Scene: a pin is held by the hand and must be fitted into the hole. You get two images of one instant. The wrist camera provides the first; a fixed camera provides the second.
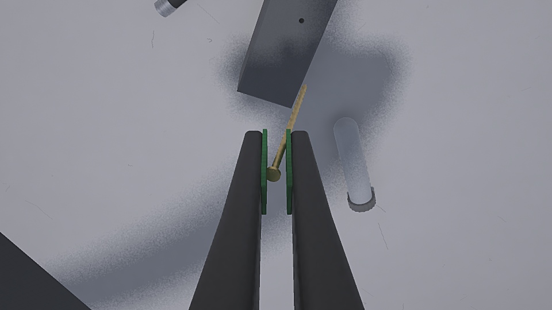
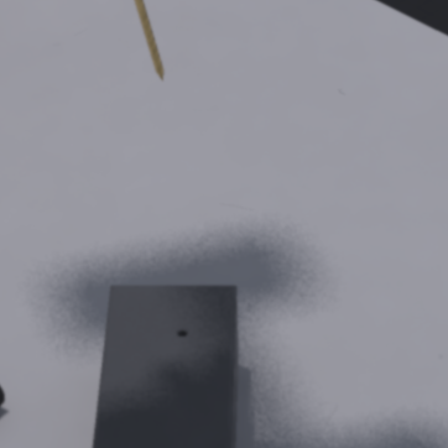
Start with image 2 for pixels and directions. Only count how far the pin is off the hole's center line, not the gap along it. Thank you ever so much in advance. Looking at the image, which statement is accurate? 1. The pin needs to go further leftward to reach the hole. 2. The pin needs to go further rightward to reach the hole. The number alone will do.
2
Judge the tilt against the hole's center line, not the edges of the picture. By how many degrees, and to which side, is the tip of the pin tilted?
11.6° to the right
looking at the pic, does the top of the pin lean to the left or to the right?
left
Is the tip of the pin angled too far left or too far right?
Too far right
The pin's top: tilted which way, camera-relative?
Toward the camera.
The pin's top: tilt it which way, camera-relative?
Away from the camera.
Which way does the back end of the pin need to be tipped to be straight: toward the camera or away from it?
The back end needs to be tipped away from the camera.
